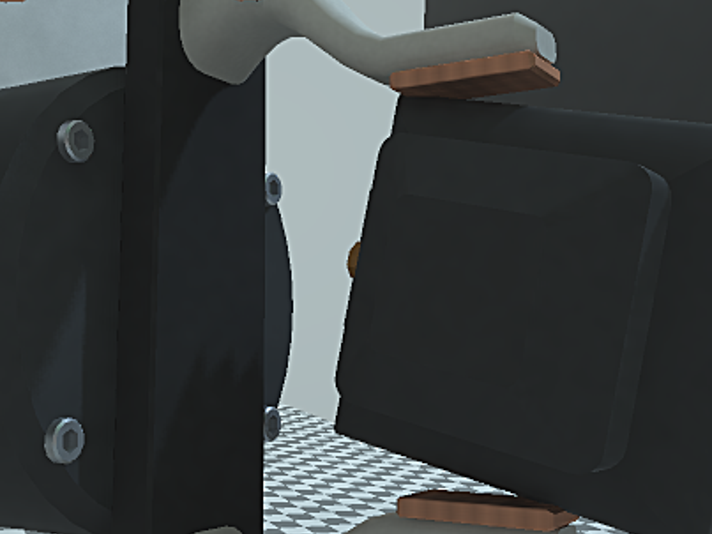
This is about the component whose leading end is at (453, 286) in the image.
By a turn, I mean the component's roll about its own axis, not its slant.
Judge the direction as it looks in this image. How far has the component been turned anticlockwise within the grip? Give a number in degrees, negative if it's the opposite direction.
-13
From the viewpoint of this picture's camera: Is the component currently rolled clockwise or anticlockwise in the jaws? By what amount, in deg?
Clockwise, 13°
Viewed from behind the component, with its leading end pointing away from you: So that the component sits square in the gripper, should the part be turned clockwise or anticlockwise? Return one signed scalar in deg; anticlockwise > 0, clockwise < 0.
-13
